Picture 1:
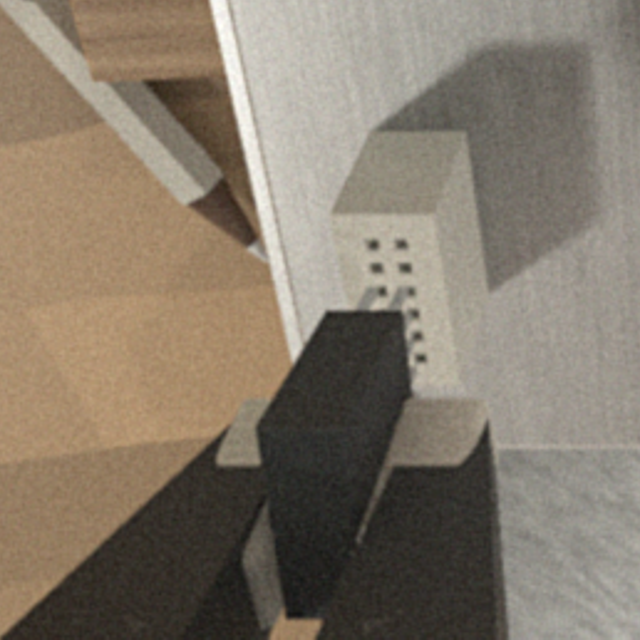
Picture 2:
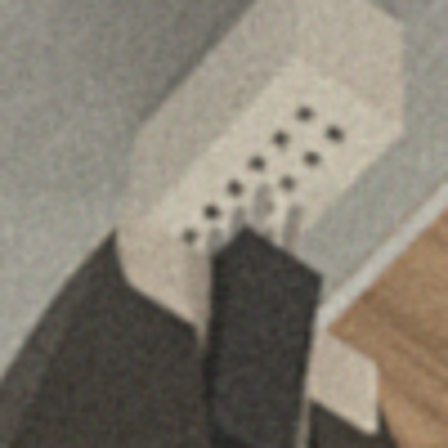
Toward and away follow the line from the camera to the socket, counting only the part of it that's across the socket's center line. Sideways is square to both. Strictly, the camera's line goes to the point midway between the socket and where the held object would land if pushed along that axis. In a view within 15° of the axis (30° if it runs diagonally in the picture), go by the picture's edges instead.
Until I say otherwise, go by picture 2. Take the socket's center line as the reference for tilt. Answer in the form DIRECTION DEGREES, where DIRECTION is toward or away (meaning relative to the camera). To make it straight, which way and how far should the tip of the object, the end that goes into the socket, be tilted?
away 7.2
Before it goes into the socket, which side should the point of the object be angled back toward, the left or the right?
It should be angled back toward the left.
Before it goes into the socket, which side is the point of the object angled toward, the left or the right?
It's angled toward the right.
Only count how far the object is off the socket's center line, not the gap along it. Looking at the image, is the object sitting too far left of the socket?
Yes
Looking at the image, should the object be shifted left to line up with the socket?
No
